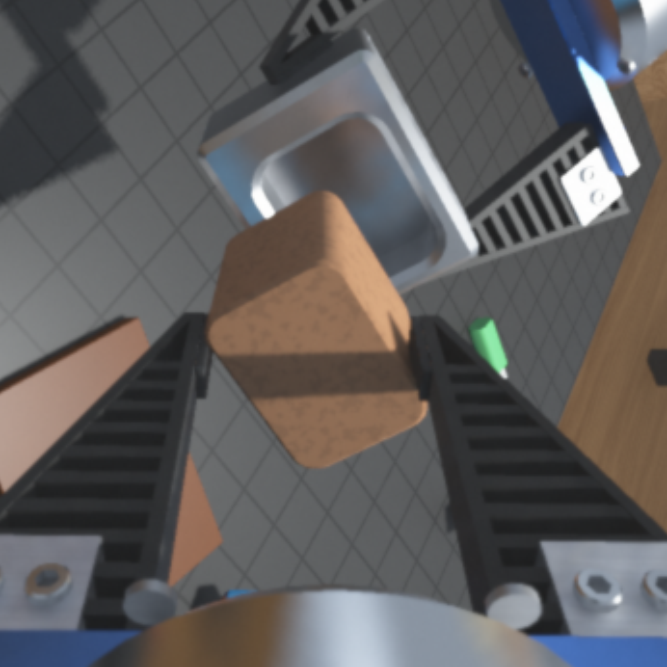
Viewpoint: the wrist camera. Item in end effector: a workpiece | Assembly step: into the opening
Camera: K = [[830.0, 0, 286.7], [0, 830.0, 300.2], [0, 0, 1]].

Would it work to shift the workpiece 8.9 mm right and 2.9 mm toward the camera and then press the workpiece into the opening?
Not yet. Tilt the workpiece's rear end 3° away from the camera, pivoting on its leading end. Then make that move, and push it straight in.
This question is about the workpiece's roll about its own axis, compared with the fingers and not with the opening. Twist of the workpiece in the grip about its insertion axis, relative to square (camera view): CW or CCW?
CCW
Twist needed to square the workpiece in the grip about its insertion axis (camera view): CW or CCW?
CW
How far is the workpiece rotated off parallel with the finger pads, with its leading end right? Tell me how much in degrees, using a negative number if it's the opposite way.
1
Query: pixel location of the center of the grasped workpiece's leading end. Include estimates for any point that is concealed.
(317, 284)
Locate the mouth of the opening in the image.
(350, 215)
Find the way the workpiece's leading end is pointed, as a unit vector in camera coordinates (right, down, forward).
[0.03, -0.44, 0.90]
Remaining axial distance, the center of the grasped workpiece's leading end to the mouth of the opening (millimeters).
29.3 mm
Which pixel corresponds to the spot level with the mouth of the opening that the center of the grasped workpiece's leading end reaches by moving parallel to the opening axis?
(315, 229)
